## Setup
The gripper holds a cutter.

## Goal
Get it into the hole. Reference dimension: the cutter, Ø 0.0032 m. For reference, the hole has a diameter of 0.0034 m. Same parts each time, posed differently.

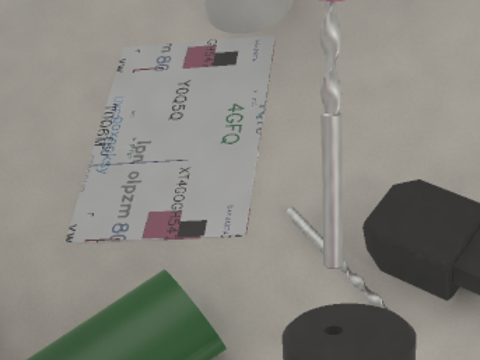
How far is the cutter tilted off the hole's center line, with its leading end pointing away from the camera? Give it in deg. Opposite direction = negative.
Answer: 0

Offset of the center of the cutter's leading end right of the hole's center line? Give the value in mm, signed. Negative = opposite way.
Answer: 0

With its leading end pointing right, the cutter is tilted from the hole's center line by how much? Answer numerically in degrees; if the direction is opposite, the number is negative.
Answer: 0

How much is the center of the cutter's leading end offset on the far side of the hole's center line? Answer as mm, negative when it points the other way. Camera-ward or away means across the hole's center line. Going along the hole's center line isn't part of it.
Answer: 0
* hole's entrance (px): [333, 330]
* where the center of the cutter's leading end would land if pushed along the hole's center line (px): [333, 330]

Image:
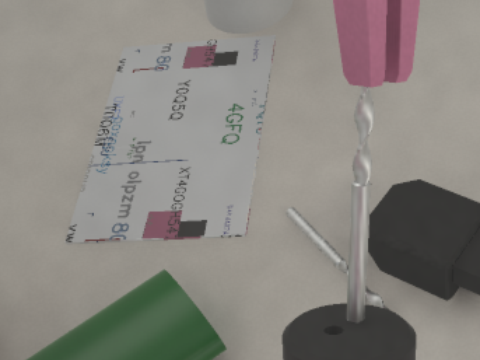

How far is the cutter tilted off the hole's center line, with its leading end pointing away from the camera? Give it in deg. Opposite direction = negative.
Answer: 1

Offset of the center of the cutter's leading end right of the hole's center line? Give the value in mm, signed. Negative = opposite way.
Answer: 4

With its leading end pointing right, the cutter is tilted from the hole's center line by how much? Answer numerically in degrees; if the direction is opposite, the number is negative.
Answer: -2

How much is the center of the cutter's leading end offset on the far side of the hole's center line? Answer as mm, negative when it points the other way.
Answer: 3
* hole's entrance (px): [333, 330]
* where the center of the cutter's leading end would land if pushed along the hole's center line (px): [355, 321]

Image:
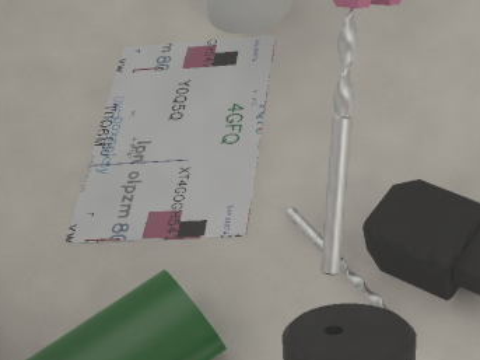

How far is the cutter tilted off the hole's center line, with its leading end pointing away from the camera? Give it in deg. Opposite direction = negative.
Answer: -10

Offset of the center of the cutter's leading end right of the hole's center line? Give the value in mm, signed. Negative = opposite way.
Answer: 0

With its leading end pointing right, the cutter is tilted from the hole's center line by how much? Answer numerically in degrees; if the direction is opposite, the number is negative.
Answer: -5

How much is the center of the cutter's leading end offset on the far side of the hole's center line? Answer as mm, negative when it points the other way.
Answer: -1
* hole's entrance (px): [333, 330]
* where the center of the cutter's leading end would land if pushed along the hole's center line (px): [330, 332]

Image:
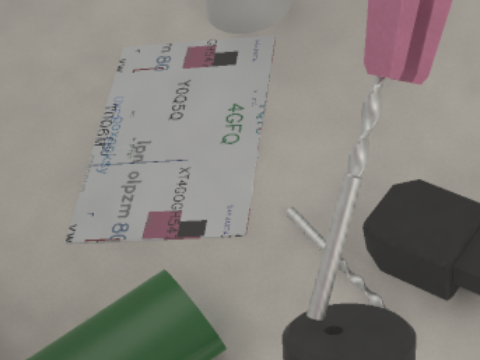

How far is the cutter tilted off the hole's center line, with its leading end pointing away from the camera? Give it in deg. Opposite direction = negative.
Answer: -11

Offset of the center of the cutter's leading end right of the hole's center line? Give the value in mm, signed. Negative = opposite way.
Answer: -3

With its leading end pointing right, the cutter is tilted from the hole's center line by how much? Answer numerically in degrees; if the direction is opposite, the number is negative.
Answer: -16

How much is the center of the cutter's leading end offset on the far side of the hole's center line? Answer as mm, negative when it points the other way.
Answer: 0
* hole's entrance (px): [333, 330]
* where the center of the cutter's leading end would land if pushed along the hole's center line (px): [315, 331]

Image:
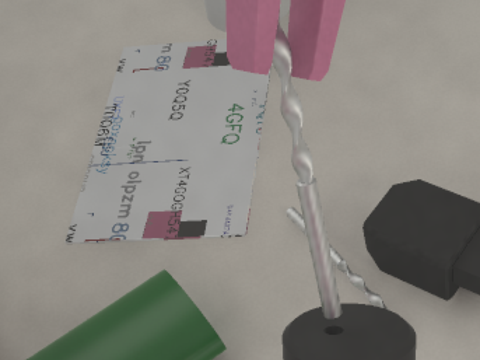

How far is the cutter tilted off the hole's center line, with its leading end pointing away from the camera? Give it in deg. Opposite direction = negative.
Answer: 8

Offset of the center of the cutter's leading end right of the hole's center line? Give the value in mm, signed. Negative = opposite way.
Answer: 0

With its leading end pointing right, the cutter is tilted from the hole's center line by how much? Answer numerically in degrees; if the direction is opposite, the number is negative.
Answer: 9

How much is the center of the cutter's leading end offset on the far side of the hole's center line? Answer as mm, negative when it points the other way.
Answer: -1
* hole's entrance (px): [333, 330]
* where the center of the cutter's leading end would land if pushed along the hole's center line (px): [333, 333]

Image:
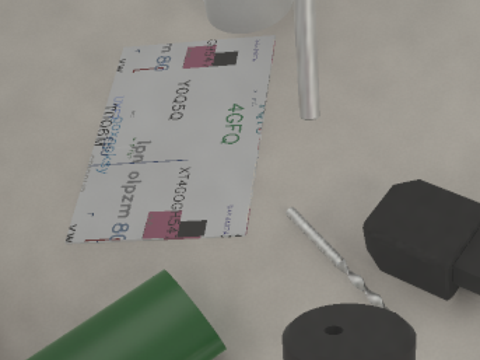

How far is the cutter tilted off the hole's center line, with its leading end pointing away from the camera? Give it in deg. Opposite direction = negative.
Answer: 4

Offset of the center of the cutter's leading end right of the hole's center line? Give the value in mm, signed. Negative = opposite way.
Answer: -3

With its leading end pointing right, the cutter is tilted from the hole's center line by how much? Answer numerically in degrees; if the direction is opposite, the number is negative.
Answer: 1

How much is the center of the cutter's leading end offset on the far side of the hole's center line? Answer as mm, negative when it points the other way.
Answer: 1
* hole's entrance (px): [333, 330]
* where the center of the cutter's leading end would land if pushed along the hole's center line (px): [314, 326]

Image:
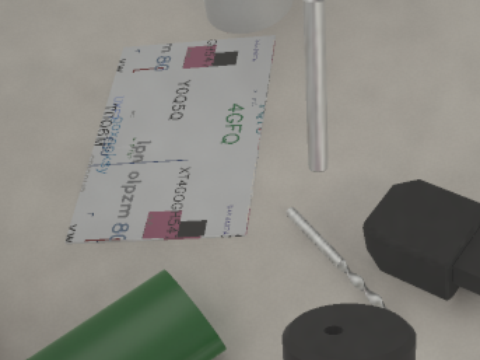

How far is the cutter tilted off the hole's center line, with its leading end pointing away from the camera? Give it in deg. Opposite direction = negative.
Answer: 4

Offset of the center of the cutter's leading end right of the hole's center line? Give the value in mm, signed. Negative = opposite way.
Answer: -2

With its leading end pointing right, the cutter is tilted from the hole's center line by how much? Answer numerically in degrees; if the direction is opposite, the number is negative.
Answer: 0

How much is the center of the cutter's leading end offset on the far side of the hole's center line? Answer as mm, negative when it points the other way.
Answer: 1
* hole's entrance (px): [333, 330]
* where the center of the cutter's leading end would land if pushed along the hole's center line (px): [321, 326]

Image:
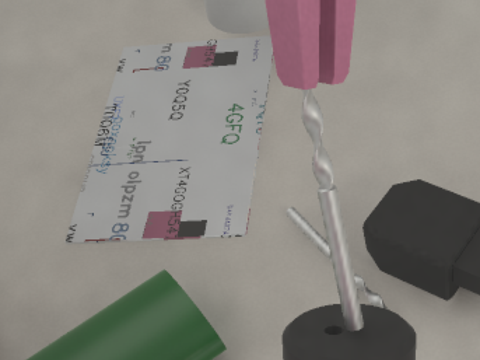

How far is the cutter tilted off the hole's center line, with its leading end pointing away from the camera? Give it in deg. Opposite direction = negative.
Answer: -1

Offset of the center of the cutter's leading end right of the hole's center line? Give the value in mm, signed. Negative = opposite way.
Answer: 4

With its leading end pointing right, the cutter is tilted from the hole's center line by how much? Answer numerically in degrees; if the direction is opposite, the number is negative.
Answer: 11

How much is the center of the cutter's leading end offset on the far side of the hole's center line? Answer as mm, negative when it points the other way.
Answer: -1
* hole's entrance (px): [333, 330]
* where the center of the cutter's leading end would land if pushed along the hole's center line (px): [355, 334]
